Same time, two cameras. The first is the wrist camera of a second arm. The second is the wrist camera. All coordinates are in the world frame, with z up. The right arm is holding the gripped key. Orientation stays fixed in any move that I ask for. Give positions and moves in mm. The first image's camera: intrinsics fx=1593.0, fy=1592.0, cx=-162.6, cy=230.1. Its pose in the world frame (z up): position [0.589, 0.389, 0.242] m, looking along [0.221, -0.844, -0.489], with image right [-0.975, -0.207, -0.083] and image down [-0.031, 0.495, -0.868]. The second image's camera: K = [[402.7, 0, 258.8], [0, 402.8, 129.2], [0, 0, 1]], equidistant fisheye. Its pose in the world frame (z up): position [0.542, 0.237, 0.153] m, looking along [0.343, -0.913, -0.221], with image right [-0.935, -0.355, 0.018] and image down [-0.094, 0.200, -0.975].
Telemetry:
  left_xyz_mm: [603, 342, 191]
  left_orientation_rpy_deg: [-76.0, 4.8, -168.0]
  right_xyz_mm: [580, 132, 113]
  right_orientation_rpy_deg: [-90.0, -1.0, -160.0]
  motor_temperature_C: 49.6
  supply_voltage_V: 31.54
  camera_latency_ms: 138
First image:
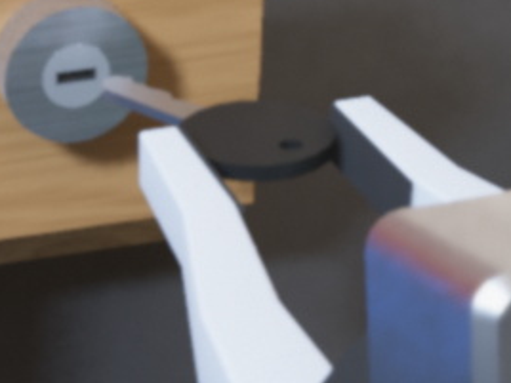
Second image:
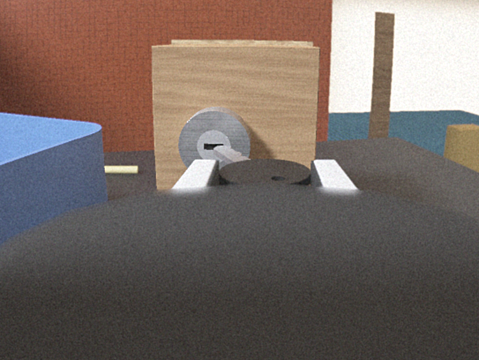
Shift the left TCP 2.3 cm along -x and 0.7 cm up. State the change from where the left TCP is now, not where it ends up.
[-23, 0, 7]
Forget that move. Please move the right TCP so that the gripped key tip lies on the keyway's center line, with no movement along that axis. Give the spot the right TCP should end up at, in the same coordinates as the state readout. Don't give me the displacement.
[583, 133, 111]
